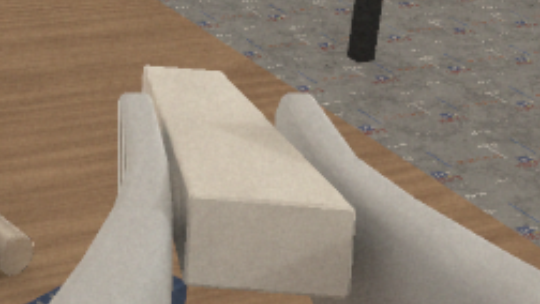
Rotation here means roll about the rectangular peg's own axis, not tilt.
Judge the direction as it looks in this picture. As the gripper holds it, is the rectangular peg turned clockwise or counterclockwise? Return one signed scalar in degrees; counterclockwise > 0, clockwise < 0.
-4
